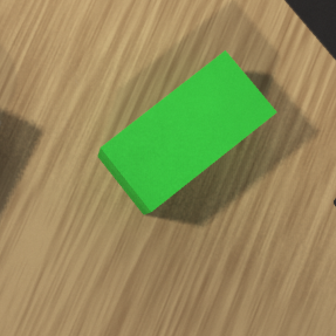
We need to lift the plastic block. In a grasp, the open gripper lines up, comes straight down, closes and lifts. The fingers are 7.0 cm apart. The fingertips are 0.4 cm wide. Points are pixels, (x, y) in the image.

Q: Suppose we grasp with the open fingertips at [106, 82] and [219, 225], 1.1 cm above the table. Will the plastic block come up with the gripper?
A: Yes
